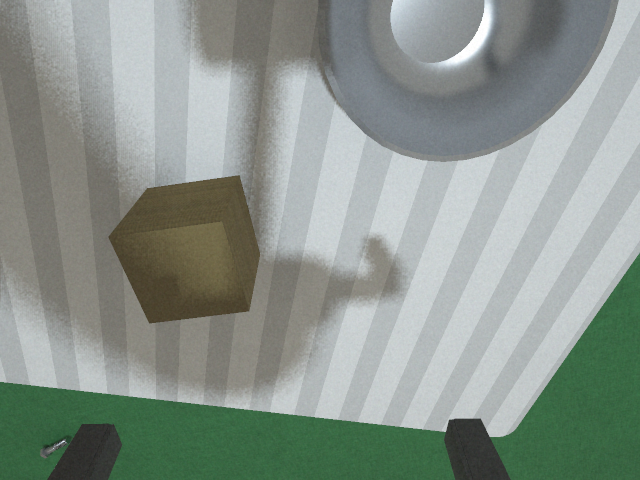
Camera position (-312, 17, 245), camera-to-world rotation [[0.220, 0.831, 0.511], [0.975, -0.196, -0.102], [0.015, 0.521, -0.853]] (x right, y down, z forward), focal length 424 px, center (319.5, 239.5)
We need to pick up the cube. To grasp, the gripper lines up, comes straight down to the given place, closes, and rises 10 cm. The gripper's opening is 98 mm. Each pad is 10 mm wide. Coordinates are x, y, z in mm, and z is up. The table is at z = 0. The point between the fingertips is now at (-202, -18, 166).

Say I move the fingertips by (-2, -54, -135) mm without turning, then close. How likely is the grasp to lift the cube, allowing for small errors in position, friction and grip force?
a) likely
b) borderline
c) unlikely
a

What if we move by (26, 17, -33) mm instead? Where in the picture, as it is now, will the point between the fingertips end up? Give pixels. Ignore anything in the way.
(348, 388)

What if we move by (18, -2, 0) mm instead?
(292, 466)

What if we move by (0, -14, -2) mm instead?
(239, 432)
